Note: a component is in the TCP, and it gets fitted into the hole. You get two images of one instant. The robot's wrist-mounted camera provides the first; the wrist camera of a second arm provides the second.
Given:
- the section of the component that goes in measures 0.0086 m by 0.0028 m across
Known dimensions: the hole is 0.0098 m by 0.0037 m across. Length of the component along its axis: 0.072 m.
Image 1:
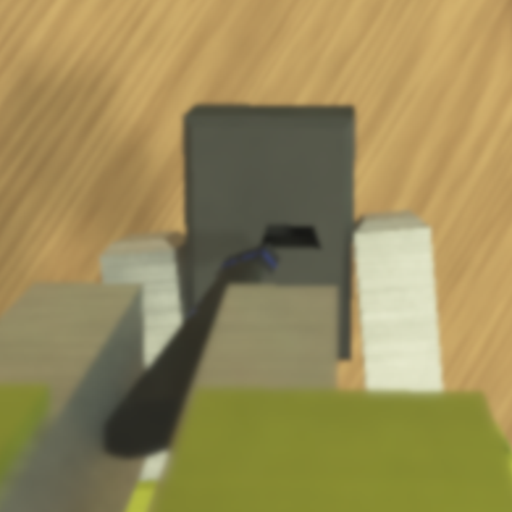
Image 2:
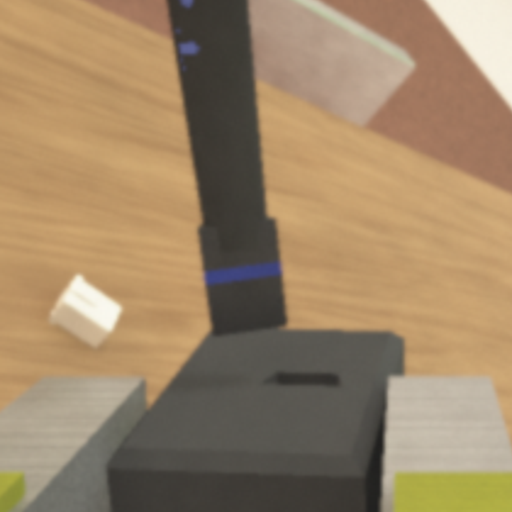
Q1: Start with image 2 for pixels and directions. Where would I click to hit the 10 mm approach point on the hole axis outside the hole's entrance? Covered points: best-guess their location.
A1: (299, 297)
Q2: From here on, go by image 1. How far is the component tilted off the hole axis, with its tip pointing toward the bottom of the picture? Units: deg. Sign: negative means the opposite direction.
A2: +1.1
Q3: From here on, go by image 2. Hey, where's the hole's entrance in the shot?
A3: (303, 378)
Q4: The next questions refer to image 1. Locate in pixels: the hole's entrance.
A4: (290, 236)
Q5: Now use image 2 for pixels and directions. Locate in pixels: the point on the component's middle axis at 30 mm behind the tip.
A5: (214, 53)
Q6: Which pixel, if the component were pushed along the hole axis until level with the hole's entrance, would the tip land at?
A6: (252, 383)
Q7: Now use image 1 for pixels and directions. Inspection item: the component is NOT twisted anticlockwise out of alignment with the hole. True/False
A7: False
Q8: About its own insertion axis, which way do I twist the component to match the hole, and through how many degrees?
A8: Clockwise, through 21.1 degrees.
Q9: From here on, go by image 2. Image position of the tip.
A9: (248, 328)
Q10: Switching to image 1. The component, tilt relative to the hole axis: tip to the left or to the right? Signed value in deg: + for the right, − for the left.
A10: +3.2
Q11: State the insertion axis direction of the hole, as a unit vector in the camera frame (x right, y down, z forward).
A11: [0.04, -0.25, 0.97]
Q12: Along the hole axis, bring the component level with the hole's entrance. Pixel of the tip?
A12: (254, 247)
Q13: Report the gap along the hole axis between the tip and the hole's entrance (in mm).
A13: 7 mm
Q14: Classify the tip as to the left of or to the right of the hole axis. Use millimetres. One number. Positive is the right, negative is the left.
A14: -6
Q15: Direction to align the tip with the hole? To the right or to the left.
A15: right
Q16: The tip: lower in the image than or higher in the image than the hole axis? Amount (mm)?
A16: lower, 2 mm
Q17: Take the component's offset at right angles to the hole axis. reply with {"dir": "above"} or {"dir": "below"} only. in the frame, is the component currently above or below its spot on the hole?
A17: {"dir": "below"}
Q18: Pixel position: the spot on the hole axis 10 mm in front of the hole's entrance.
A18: (287, 251)
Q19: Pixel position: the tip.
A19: (251, 257)
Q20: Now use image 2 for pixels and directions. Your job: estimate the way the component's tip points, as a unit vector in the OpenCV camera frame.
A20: [0.07, 0.93, 0.35]
